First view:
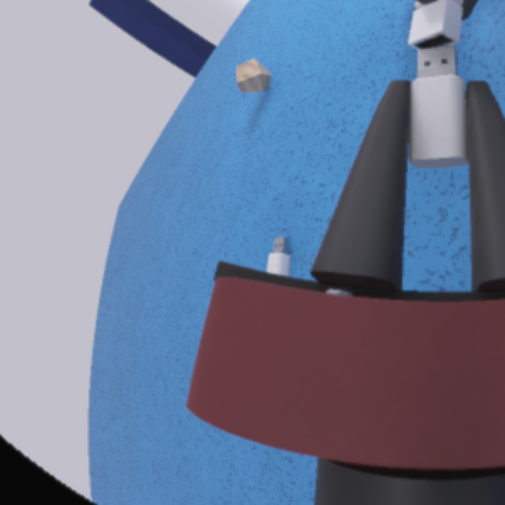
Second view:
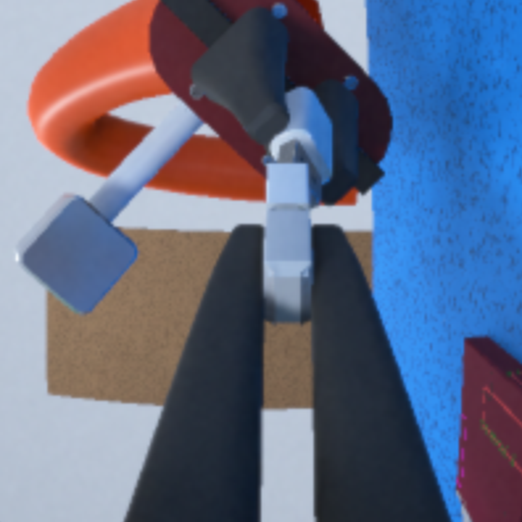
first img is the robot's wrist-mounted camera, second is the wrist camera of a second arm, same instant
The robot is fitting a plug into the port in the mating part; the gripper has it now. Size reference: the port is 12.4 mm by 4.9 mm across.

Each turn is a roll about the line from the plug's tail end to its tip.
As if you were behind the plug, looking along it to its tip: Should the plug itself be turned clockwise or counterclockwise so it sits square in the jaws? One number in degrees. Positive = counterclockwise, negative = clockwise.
-14
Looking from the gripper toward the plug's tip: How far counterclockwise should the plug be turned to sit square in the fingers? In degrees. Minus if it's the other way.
-14
